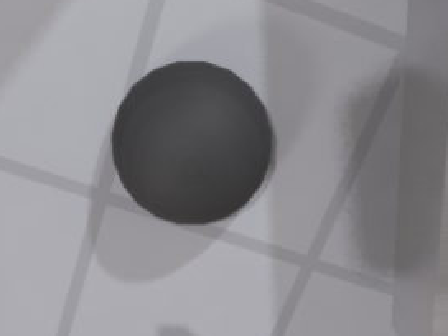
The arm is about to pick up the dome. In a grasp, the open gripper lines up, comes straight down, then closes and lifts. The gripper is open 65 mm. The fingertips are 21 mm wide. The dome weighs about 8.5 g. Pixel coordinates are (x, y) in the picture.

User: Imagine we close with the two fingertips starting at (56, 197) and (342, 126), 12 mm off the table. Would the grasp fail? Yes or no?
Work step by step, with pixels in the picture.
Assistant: Way in: clear.
The fingers overlap it by 7 mm from their tips.
They meet a corner or a slope.
That's too steep for friction to hold.
Answer: Yes
